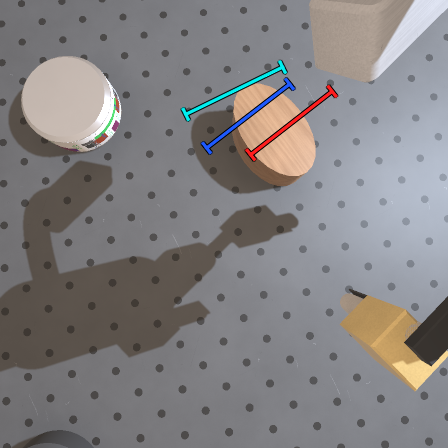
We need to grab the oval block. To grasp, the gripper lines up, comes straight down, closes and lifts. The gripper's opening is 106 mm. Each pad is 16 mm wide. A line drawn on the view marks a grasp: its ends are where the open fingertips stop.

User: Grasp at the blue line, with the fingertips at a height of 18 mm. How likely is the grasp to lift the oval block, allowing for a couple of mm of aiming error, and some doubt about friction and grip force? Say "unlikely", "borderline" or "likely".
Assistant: likely
